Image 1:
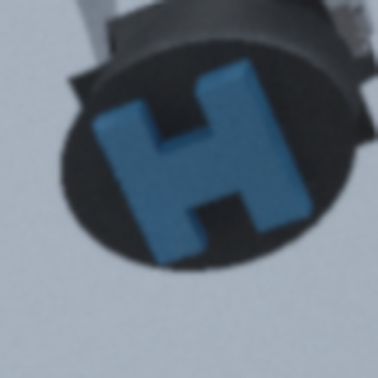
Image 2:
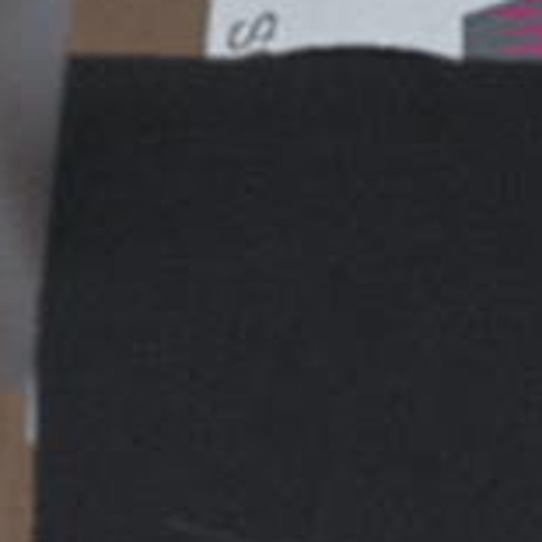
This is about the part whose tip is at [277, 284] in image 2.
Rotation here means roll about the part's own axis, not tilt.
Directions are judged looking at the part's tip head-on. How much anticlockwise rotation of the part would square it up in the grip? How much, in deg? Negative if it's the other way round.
-1.0

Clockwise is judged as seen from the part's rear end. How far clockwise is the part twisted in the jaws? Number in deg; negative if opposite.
1.0

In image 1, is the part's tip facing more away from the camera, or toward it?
toward

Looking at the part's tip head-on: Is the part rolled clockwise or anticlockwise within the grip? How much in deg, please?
anticlockwise, 1.0 degrees
